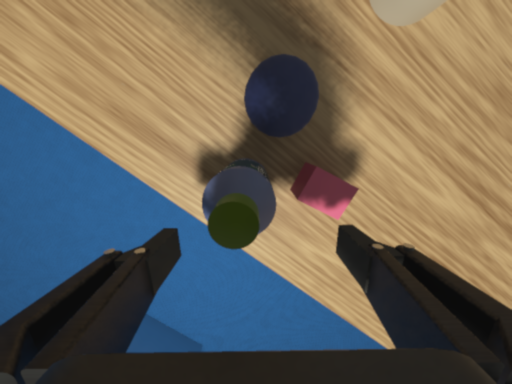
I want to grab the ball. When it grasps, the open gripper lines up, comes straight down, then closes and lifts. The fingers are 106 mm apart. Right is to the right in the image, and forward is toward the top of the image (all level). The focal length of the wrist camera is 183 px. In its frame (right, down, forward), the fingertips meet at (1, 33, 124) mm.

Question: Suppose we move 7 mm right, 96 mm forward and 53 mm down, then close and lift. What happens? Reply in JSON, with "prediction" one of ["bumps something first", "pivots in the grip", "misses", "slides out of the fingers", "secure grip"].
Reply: {"prediction": "secure grip"}

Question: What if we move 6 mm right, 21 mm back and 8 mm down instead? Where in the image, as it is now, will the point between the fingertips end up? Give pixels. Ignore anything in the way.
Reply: (266, 259)

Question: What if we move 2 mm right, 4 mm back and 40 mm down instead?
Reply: (259, 221)
